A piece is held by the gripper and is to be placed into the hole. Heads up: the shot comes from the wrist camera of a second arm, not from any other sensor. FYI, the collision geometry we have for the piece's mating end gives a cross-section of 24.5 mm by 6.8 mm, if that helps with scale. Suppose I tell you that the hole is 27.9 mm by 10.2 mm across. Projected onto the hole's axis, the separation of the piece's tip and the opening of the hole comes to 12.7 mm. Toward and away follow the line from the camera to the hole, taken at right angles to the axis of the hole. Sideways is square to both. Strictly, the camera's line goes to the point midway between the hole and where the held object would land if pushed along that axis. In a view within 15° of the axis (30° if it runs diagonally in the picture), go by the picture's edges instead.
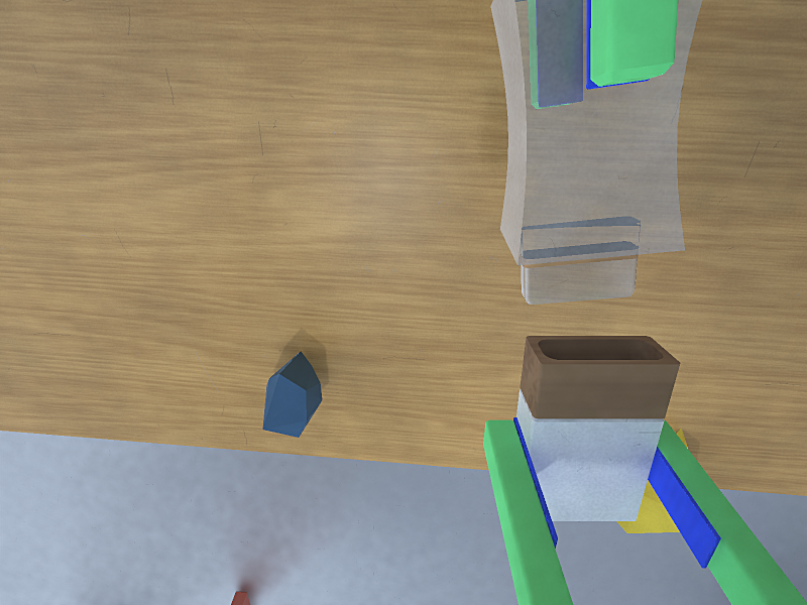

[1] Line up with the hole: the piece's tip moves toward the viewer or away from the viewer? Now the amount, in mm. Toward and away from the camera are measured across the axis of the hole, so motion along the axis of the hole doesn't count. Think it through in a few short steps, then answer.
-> Tip at (576, 295), hole at (598, 349)
Gap along the axis ≈ 12.7 mm
Pushed straight in, it lands at (568, 343)
Its miss has a component of 0.2 px away from the viewer
Scale that way ≈ 1.81 px/mm
Offset = 0.2 / 1.81 = 0.1 mm
=> Toward, 0.1 mm
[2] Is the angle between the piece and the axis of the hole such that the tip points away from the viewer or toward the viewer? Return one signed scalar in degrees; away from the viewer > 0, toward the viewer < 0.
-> 3
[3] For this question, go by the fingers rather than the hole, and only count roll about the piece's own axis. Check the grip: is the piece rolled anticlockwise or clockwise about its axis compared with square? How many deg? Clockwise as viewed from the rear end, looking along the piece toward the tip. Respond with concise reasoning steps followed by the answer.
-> Across its tip, its midline runs from (525, 299) to (628, 291)
Square in the fingers, that would run from (526, 300) to (626, 290)
So it's rolled about 4° clockwise
=> Clockwise, 4°
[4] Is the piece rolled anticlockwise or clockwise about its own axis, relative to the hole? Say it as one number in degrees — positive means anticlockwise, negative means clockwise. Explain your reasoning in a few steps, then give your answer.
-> Across its tip, its midline runs from (525, 299) to (628, 291)
Matched to the hole, that would run from (526, 301) to (626, 289)
So it's rolled about 5° clockwise
=> -5
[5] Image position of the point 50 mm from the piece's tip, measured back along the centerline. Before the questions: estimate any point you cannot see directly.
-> (582, 54)
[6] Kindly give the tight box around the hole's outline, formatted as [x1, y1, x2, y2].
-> [534, 339, 668, 360]
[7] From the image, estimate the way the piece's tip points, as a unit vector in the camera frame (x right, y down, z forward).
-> [0.13, 0.92, 0.38]
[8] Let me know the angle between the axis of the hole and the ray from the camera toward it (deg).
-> 64°
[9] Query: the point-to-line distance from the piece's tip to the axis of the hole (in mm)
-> 7.0 mm
